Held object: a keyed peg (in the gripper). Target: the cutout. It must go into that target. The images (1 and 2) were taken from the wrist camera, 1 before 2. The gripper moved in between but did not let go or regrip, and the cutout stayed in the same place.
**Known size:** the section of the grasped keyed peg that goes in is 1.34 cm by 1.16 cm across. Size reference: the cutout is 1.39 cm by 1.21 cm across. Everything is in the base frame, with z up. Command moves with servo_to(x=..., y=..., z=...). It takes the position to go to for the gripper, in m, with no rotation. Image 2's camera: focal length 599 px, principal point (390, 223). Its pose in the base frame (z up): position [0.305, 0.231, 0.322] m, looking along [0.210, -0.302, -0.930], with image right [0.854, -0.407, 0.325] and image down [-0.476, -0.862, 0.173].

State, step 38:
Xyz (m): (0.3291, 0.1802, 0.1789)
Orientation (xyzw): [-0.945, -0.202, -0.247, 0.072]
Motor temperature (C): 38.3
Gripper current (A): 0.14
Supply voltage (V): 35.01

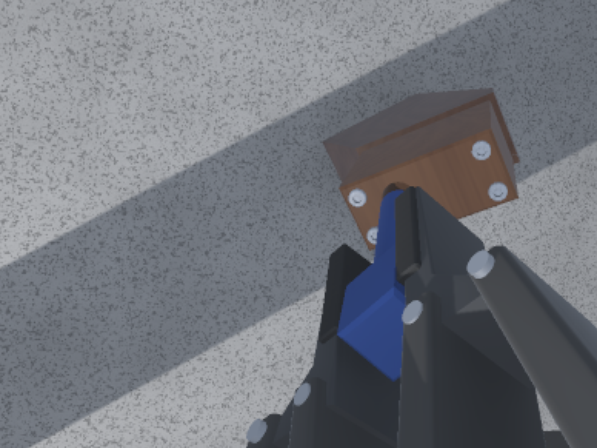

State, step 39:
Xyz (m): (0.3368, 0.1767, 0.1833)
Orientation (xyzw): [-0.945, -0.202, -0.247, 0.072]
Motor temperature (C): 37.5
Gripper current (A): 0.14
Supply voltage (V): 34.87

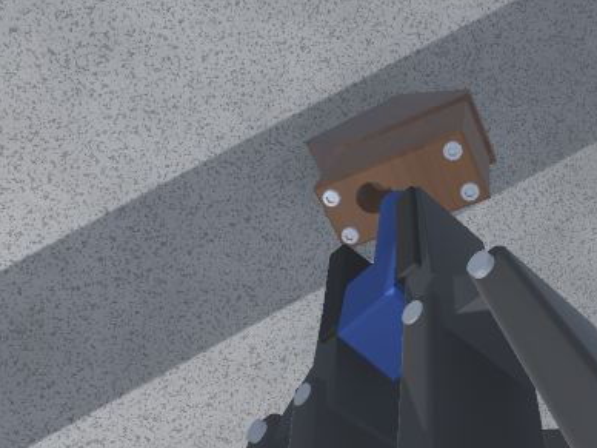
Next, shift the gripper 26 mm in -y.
servo_to(x=0.3368, y=0.1507, z=0.1833)
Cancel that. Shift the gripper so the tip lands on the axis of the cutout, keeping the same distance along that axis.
servo_to(x=0.3230, y=0.1743, z=0.1754)
